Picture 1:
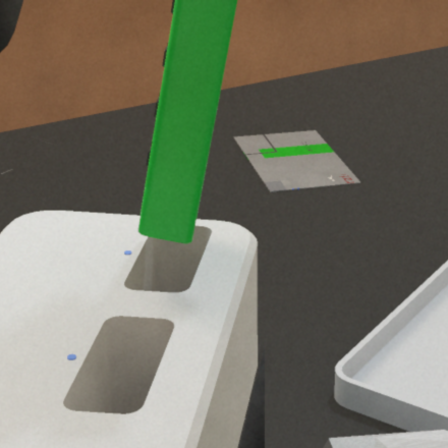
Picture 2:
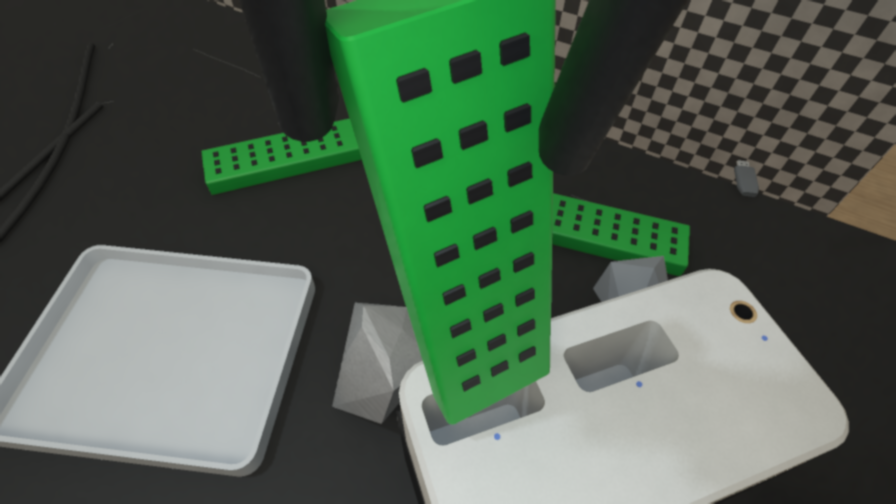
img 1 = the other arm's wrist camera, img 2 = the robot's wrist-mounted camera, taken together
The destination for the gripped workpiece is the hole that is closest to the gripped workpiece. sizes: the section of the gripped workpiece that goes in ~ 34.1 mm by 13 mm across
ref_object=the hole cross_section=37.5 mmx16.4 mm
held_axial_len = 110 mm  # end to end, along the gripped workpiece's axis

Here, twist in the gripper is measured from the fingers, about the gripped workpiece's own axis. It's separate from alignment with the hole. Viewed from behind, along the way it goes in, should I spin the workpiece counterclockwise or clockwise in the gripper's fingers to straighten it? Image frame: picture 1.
clockwise
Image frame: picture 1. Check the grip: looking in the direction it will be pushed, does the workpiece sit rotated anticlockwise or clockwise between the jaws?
It sits rotated anticlockwise between the jaws.
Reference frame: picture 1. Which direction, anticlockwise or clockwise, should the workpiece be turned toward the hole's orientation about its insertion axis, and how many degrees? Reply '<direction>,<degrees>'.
clockwise,7
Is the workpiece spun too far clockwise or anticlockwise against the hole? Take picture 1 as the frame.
anticlockwise
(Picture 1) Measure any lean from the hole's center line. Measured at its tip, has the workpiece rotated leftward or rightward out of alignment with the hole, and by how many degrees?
Leftward, 12°
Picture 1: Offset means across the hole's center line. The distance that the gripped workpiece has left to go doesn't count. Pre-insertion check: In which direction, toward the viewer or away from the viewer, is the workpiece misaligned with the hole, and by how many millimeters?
Toward the viewer, 2 mm
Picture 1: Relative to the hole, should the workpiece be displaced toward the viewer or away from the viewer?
Away from the viewer
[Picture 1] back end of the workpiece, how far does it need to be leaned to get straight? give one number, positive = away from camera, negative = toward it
-3°
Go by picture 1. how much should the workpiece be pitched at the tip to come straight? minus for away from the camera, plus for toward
-3°
